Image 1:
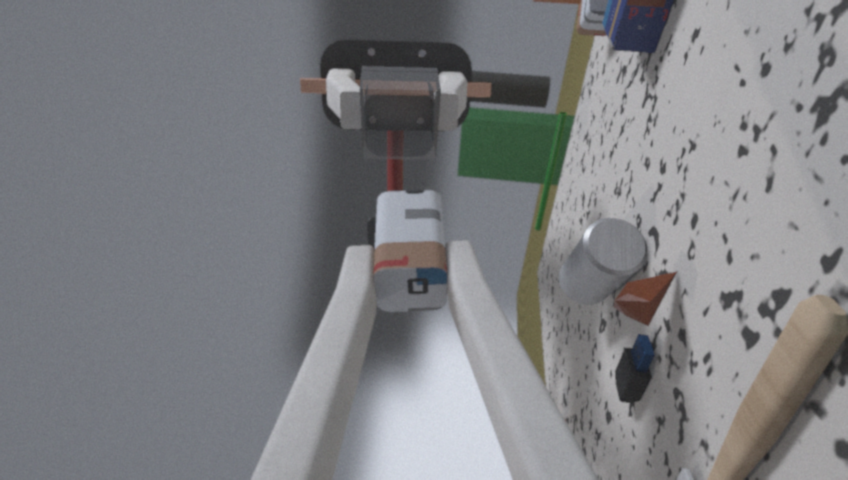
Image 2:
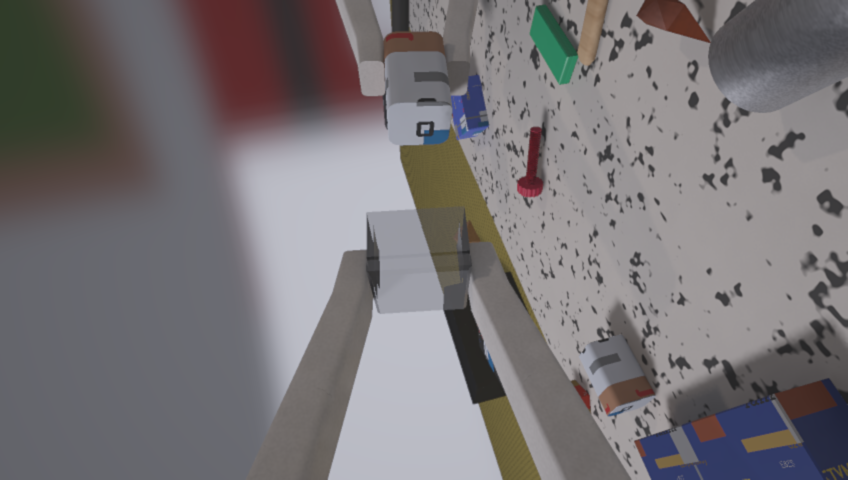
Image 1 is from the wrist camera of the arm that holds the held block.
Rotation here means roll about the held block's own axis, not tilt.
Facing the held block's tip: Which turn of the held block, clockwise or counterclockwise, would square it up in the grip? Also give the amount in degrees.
0 deg
